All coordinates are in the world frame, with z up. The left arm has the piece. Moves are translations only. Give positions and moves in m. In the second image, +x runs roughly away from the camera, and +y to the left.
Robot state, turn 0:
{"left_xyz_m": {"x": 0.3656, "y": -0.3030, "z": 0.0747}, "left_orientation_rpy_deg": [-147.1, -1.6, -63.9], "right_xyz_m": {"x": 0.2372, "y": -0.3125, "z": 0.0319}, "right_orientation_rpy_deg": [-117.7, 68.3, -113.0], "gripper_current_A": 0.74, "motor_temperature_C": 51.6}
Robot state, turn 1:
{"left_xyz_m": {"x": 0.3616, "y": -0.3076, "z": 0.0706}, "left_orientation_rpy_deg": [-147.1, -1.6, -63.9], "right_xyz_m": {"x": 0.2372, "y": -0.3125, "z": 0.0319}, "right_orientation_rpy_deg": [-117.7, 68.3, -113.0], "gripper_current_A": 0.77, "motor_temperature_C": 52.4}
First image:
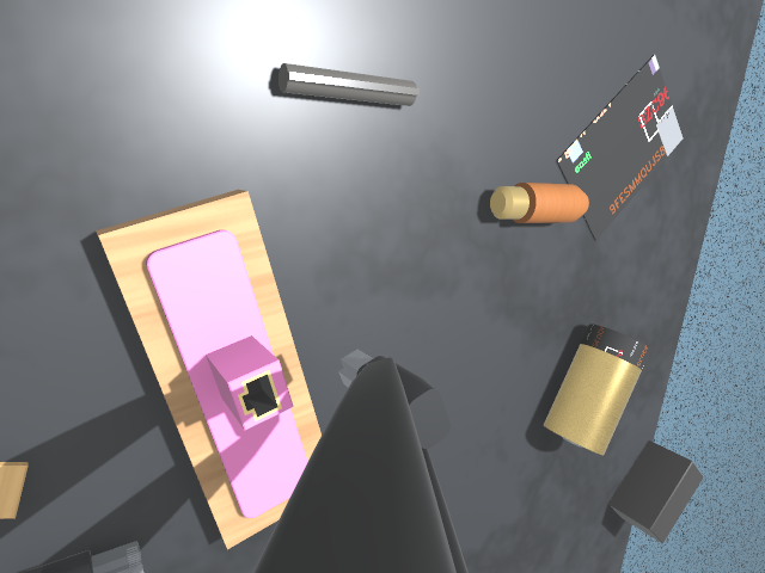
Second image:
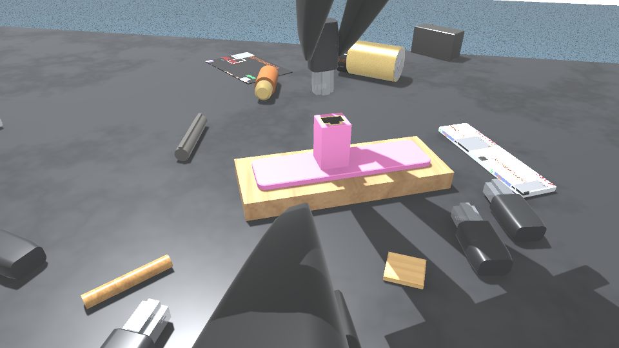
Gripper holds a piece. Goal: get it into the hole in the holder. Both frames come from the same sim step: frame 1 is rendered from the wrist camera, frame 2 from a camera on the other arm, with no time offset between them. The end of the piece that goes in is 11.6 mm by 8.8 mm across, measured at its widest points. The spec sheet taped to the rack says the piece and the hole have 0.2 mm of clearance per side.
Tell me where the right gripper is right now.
{"x": 0.2372, "y": -0.3125, "z": 0.0319}
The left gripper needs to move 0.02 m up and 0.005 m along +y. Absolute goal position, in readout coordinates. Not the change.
{"x": 0.3616, "y": -0.3026, "z": 0.0906}
